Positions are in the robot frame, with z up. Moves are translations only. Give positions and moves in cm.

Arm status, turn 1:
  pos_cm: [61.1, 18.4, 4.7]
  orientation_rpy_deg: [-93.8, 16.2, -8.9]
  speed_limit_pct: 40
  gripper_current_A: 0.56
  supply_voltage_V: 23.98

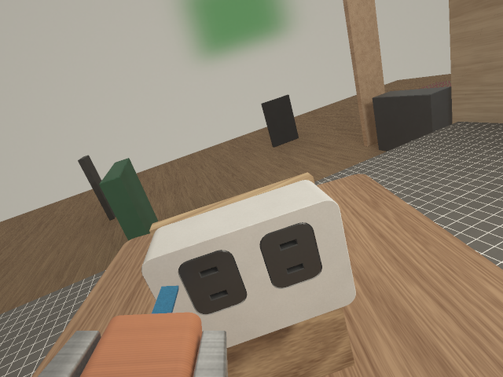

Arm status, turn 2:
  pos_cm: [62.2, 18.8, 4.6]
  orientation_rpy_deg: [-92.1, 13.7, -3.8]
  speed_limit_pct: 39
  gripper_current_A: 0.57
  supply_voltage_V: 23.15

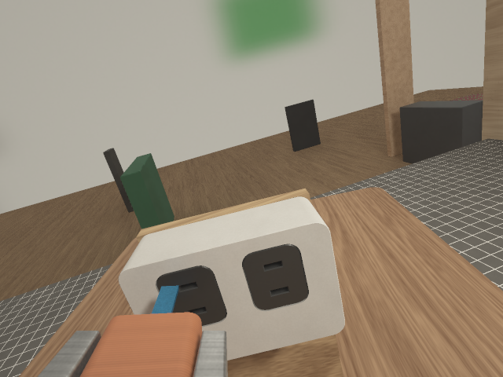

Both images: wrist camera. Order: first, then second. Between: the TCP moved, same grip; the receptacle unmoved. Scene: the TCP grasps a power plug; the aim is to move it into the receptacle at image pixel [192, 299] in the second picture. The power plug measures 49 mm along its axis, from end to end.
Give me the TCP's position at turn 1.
[61.1, 18.4, 4.7]
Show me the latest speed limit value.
39%
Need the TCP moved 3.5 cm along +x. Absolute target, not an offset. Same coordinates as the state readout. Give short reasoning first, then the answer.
Now at [62.2, 18.8, 4.6]
Move by [3.5, 0.0, 0.0]
x: 62.2 + 3.5 = 65.7
y: 18.8 + 0.0 = 18.8
z: 4.6 + 0.0 = 4.6
Final answer: [65.7, 18.8, 4.6]
